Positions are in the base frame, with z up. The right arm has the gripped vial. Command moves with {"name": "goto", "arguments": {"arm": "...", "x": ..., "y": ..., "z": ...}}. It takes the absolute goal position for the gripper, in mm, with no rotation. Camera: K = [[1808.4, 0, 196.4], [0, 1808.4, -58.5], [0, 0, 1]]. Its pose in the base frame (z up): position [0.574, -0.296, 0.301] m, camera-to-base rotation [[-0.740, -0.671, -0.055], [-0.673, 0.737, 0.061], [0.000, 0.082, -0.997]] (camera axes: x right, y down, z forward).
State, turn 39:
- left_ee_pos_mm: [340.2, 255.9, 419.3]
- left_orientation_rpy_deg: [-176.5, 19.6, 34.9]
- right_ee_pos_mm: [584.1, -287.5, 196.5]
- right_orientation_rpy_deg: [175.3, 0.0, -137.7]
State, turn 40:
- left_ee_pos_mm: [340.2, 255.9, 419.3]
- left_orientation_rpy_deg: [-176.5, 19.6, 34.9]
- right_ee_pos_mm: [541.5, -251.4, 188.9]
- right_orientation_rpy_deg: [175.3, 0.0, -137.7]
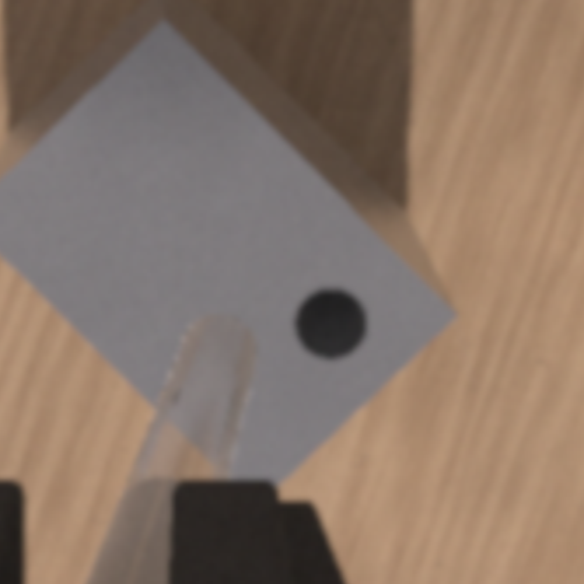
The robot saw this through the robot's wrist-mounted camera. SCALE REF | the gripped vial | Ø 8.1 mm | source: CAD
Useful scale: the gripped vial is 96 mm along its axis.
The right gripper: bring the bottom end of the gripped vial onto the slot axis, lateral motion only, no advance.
{"name": "goto", "arguments": {"arm": "right", "x": 520.0, "y": -251.4, "z": 188.9}}
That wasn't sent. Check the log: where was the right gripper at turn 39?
[584.1, -287.5, 196.5]
